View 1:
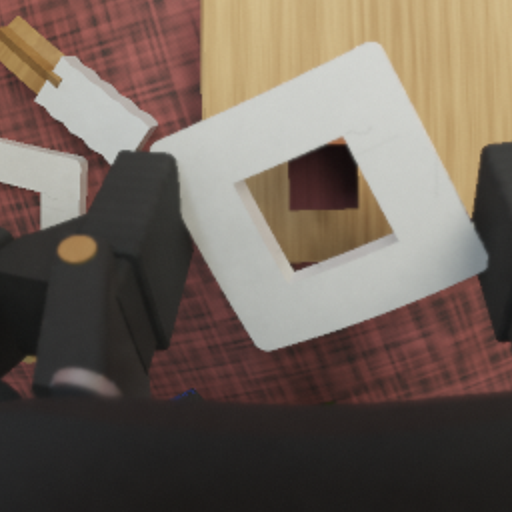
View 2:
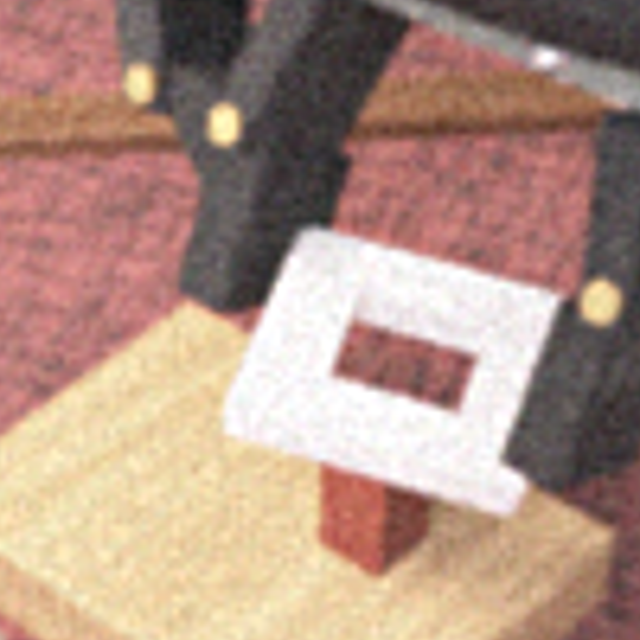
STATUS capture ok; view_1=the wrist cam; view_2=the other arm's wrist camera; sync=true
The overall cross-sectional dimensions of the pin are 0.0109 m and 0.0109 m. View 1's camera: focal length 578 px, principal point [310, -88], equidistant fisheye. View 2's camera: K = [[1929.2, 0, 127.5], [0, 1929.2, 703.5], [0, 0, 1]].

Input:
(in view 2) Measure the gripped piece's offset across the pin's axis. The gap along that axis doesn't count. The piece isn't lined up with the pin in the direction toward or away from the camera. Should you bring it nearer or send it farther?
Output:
Nearer

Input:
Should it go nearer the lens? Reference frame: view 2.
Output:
Yes

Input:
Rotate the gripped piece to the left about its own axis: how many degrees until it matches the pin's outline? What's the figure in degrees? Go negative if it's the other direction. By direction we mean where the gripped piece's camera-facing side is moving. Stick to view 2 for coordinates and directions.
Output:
25

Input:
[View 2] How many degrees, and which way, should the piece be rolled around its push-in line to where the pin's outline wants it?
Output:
25° clockwise.

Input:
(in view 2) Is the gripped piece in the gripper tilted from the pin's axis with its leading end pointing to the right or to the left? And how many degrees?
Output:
left, 8 degrees

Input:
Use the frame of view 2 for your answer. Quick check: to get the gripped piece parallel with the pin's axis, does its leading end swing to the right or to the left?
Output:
right

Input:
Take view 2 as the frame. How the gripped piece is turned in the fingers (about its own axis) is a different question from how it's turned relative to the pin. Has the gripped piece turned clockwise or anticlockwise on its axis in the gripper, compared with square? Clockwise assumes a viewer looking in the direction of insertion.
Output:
anticlockwise

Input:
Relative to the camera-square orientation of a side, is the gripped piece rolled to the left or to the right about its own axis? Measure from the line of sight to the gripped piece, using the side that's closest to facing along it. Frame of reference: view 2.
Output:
left

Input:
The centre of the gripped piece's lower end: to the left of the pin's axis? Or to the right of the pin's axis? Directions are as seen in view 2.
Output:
right

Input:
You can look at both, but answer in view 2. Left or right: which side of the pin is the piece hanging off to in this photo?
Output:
right
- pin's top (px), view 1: [323, 177]
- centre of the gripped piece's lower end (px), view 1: [319, 204]
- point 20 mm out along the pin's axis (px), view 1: [322, 213]
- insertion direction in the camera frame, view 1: [0.03, 0.23, 0.97]
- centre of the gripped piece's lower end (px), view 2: [401, 378]
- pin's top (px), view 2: [380, 414]
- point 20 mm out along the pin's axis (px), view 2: [388, 290]
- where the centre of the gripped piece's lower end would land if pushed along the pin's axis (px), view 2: [399, 404]
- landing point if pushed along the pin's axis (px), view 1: [319, 196]
